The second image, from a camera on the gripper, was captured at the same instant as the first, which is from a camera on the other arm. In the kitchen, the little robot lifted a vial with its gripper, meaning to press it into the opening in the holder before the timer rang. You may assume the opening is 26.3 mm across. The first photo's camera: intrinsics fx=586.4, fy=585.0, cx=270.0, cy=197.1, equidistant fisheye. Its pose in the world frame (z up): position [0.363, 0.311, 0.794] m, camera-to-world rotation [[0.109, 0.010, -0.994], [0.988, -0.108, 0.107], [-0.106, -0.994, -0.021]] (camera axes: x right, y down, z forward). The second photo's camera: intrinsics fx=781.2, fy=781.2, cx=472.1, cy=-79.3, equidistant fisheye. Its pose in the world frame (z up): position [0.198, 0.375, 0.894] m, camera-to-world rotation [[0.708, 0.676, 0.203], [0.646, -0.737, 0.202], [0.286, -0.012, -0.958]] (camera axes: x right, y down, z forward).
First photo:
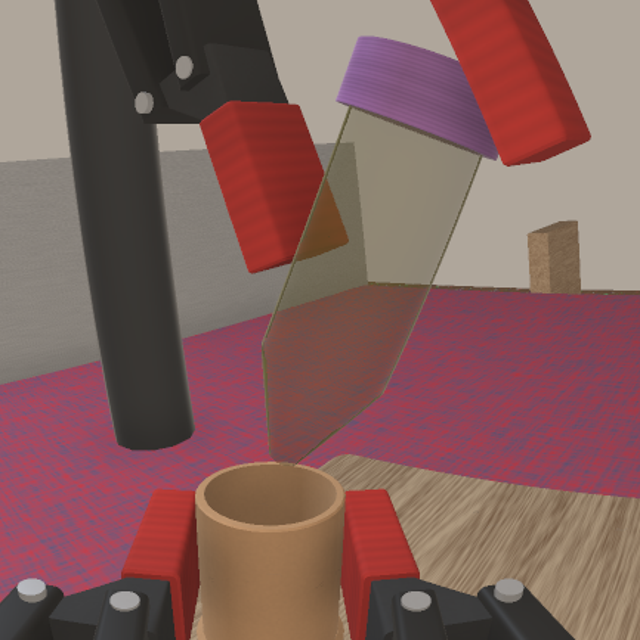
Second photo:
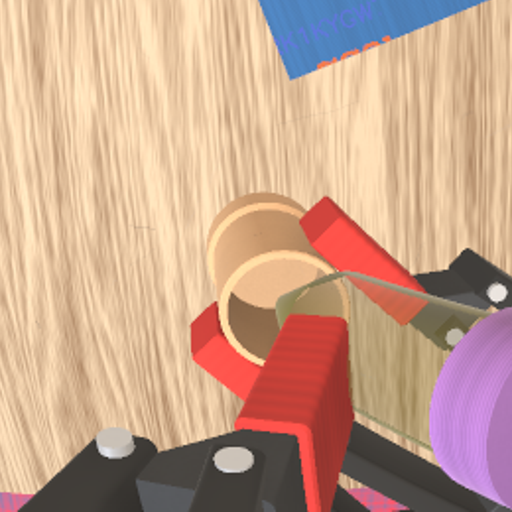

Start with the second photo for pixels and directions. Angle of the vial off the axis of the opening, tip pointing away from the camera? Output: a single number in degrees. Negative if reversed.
1

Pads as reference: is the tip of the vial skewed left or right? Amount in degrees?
41° left

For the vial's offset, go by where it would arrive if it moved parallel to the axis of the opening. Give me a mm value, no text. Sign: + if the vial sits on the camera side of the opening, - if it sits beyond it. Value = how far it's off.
4.0

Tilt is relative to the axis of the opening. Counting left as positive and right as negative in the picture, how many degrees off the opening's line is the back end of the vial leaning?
-22°
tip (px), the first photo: (283, 456)
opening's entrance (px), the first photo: (270, 492)
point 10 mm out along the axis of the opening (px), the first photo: (270, 448)
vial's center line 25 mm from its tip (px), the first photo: (329, 352)
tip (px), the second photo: (287, 306)
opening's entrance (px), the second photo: (285, 312)
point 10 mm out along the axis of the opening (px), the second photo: (291, 329)
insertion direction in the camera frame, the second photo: [-0.34, 0.10, 0.93]
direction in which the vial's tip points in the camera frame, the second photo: [-0.65, 0.18, 0.74]
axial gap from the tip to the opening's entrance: 6.6 mm
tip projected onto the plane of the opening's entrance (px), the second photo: (284, 296)
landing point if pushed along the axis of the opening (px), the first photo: (283, 485)
